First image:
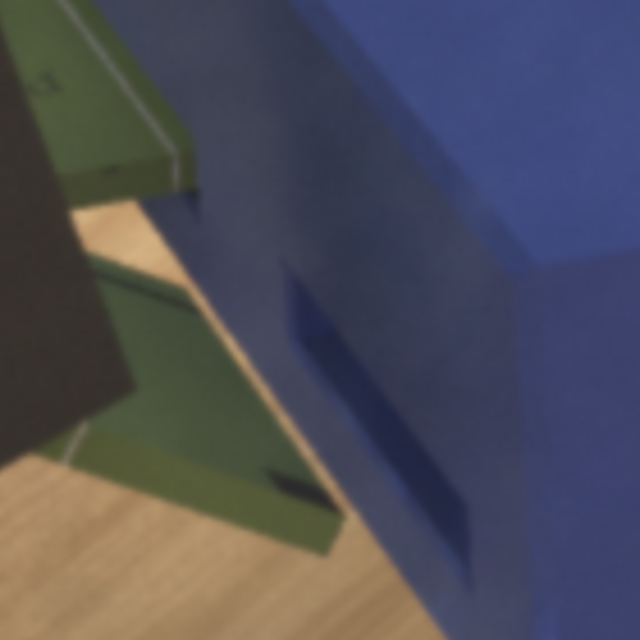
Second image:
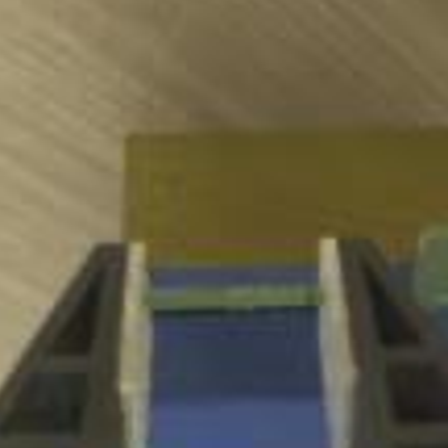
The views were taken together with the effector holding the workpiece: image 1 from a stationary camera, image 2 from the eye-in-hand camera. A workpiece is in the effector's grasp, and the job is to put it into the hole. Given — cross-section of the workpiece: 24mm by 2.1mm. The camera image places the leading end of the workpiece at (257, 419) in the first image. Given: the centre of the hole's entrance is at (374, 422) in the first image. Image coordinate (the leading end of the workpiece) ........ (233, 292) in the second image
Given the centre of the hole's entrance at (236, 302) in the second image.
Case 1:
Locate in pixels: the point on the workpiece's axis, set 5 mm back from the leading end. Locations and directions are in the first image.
(161, 385)
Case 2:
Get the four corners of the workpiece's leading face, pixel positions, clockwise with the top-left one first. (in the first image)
(190, 288), (350, 518), (328, 559), (169, 327)
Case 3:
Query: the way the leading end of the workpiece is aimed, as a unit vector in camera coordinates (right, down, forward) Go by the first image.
[0.78, 0.31, 0.55]
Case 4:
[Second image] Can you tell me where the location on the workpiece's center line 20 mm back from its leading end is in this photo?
(233, 296)
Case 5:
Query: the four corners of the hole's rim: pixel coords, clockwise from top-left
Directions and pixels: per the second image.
(155, 293), (315, 289), (317, 310), (155, 315)
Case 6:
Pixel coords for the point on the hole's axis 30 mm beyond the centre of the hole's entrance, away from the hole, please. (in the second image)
(233, 193)
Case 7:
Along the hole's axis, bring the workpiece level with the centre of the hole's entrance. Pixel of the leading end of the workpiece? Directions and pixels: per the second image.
(233, 310)
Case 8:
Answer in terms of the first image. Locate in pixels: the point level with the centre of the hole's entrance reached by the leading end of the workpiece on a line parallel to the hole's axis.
(375, 395)
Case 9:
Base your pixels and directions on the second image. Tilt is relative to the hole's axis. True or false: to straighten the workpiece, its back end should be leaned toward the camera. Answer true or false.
false
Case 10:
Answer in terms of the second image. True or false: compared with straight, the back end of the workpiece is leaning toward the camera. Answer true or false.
true
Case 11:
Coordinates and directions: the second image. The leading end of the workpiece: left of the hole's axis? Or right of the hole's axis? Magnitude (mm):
0.4 mm left
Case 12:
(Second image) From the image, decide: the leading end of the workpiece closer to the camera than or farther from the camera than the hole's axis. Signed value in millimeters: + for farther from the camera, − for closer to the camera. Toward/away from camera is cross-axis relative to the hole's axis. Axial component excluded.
-1.6
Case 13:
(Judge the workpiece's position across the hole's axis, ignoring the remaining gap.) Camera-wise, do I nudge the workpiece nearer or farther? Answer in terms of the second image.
farther
